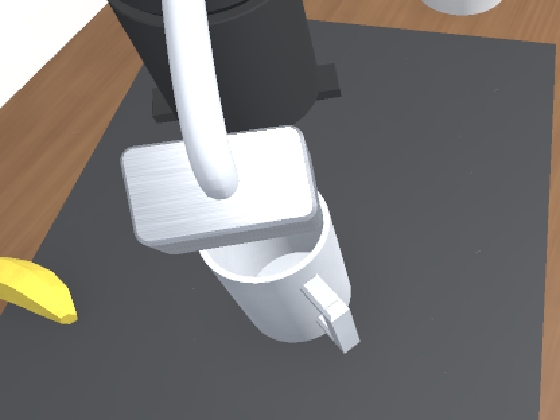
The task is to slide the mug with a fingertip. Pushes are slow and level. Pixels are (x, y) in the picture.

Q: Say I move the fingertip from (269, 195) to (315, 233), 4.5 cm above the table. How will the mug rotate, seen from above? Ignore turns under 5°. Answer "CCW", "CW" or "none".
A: CW
